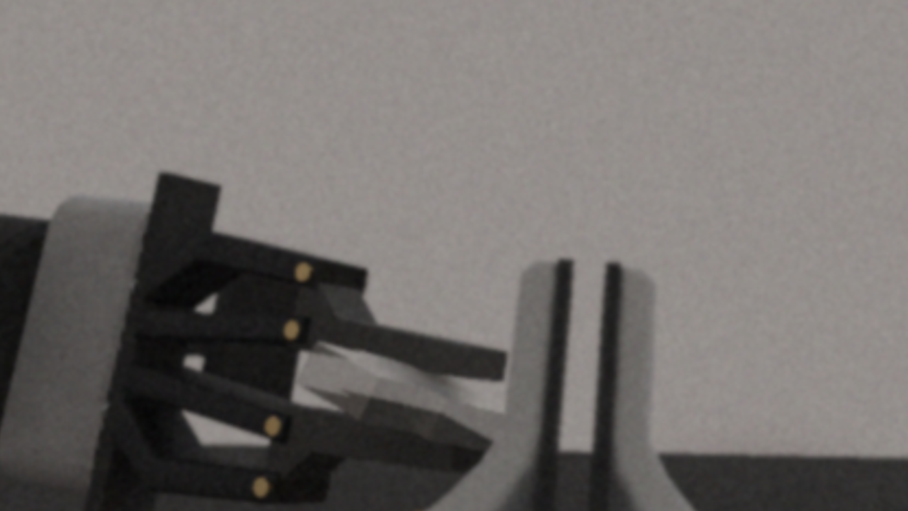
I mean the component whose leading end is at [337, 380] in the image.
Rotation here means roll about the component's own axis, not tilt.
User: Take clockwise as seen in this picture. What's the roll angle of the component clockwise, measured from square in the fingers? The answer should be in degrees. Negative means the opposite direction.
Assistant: 14.8
